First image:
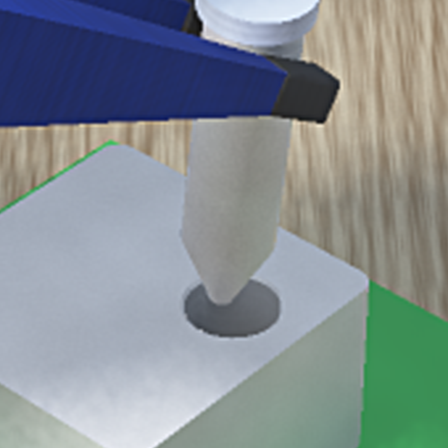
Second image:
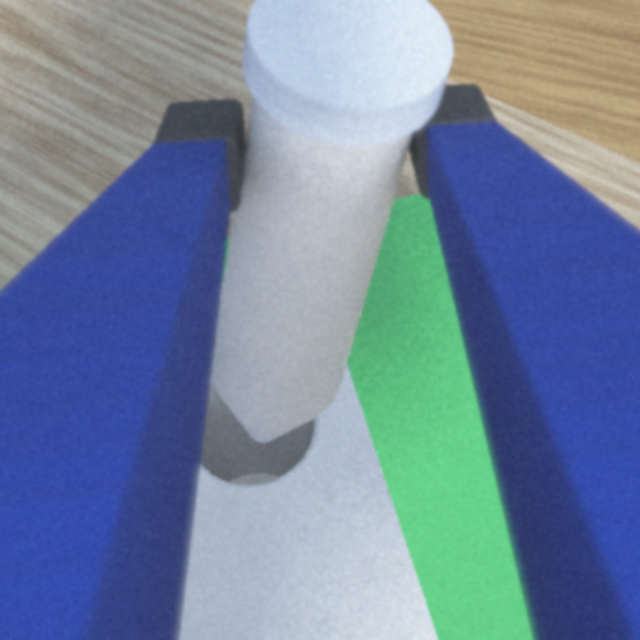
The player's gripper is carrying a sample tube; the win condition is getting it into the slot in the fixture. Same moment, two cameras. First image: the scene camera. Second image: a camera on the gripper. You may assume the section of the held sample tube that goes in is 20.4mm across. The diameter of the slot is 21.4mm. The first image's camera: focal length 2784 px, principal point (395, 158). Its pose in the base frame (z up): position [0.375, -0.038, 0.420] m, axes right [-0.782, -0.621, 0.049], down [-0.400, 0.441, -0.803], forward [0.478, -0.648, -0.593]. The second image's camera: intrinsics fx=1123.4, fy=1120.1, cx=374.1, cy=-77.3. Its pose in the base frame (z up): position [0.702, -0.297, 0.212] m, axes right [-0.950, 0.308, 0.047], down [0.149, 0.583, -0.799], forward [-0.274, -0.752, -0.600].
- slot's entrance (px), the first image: (232, 304)
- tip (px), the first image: (221, 296)
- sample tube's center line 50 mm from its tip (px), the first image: (242, 125)
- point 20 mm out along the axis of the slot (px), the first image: (233, 232)
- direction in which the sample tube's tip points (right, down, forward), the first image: [-0.13, 0.73, 0.67]
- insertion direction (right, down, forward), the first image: [-0.05, 0.80, 0.59]
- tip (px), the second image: (263, 427)
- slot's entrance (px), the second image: (252, 420)
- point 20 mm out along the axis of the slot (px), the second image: (249, 353)
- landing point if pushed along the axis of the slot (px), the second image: (263, 445)
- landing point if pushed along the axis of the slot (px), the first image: (220, 316)
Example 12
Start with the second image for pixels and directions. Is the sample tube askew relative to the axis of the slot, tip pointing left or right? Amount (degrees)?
left, 7°
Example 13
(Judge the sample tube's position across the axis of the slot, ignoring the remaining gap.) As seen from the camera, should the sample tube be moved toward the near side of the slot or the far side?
far
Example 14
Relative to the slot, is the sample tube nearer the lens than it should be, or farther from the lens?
Nearer
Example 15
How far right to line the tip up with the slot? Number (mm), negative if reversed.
-2
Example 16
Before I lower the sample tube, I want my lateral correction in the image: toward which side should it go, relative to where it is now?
The left.
